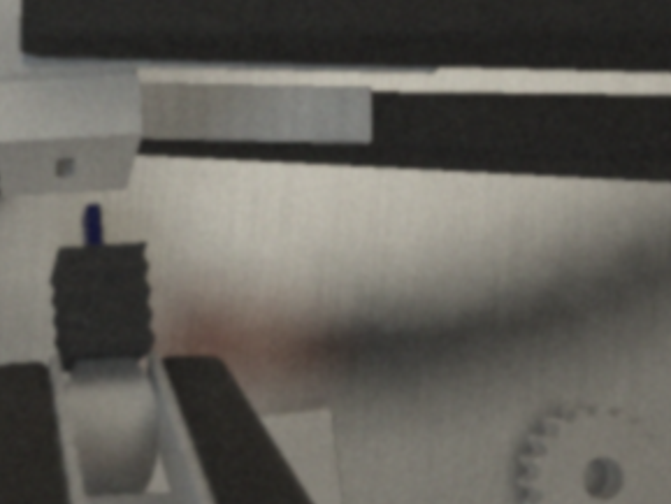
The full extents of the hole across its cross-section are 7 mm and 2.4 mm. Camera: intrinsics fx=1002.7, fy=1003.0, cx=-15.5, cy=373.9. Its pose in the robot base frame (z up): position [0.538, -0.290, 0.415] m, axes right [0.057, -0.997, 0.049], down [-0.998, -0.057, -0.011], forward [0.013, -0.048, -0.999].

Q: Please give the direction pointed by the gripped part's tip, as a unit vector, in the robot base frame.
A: [0.99, 0.11, -0.11]

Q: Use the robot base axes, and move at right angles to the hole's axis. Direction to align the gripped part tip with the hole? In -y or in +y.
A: +y

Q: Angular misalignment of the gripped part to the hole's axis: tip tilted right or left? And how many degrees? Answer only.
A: 1° left

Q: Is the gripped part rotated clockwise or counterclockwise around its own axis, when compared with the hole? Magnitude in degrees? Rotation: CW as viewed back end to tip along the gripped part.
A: 3° clockwise

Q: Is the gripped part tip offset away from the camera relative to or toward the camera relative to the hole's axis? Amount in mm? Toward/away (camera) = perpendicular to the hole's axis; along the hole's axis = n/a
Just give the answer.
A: 9.9 mm toward

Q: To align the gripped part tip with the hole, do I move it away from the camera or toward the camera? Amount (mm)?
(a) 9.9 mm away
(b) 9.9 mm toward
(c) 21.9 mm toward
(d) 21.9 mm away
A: a

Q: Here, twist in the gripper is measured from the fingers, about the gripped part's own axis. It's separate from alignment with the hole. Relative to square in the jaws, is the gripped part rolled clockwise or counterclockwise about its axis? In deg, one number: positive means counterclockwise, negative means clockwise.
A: 0

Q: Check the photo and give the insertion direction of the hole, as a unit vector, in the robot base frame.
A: [0.99, 0.09, -0.10]
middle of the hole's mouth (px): [65, 168]
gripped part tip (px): [90, 211]
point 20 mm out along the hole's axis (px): [74, 342]
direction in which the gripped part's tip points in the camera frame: [-0.06, -0.99, 0.12]
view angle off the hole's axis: 72°
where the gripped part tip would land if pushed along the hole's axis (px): [86, 136]
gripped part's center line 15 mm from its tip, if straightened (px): [98, 356]
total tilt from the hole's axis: 1°
